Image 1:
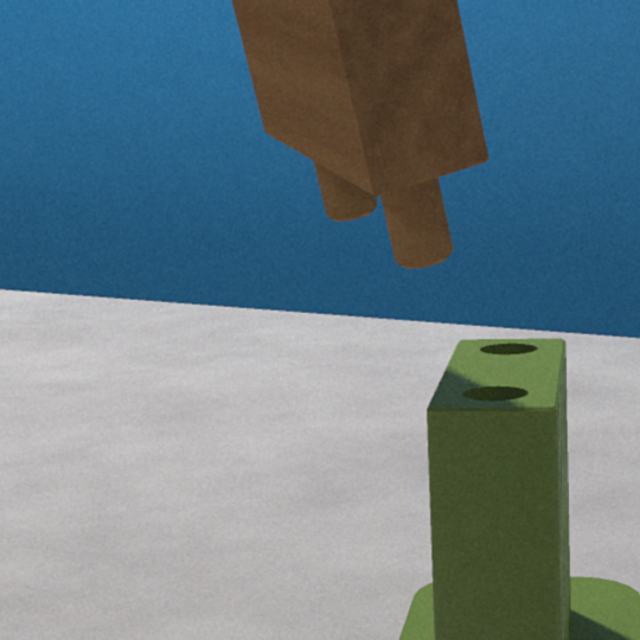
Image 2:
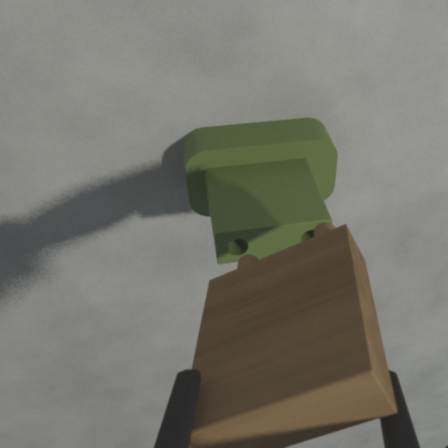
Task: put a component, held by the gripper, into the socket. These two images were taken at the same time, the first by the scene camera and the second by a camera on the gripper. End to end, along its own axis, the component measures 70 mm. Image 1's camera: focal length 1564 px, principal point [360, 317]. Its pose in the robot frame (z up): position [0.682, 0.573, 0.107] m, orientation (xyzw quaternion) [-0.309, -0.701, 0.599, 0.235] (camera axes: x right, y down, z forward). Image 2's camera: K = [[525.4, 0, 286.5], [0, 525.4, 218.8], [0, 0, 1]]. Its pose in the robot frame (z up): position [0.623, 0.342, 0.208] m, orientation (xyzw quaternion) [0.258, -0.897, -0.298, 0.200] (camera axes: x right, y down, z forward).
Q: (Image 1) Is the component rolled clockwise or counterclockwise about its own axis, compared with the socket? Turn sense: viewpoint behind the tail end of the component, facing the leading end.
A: counterclockwise

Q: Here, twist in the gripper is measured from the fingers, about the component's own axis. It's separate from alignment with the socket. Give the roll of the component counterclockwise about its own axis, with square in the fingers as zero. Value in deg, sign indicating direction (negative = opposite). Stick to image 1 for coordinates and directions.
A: 27

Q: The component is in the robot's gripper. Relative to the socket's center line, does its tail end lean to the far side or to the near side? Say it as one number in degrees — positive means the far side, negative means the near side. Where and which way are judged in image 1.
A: -11

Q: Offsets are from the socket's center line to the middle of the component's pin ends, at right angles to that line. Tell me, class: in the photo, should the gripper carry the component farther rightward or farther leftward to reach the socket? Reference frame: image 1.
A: It should carry it farther rightward.

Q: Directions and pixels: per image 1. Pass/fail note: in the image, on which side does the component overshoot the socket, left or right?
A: Left

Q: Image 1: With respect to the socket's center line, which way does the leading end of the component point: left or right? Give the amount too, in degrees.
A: right, 10 degrees

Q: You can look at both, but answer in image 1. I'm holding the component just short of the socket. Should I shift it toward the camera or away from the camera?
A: I should shift it toward the camera.
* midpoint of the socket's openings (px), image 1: [502, 369]
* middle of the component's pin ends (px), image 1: [386, 234]
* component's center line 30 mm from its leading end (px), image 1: [338, 21]
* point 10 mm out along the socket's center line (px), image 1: [500, 298]
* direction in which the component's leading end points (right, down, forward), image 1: [0.22, 0.91, 0.34]
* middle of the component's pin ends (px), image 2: [286, 246]
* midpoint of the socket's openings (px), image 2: [274, 242]
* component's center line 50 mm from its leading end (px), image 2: [286, 357]
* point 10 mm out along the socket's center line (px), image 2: [279, 260]
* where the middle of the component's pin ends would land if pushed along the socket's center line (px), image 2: [275, 211]
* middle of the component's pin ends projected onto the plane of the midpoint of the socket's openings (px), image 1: [392, 370]

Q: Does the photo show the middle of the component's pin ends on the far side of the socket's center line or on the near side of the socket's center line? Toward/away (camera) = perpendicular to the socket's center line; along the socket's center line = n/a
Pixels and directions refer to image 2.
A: near side

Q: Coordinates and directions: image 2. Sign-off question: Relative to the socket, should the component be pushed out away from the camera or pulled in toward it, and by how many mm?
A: Out away from the camera, 15 mm
